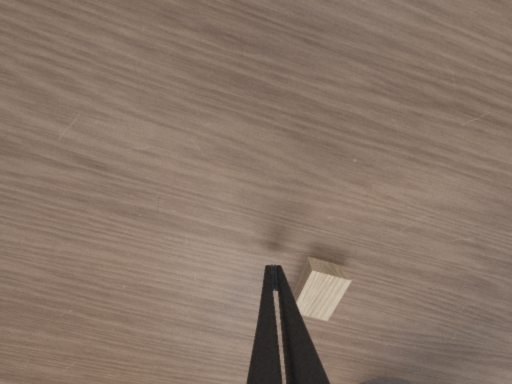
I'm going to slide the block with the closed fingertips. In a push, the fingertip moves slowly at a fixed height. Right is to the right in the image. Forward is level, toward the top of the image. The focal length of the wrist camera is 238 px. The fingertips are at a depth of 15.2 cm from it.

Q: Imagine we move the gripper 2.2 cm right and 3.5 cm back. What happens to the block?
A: It slides, and turns counterclockwise by about 35° (seen from above).

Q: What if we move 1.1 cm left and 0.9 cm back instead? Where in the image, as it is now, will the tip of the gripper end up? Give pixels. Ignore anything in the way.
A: [255, 279]

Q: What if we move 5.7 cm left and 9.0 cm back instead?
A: [196, 360]

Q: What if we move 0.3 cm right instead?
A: [277, 267]
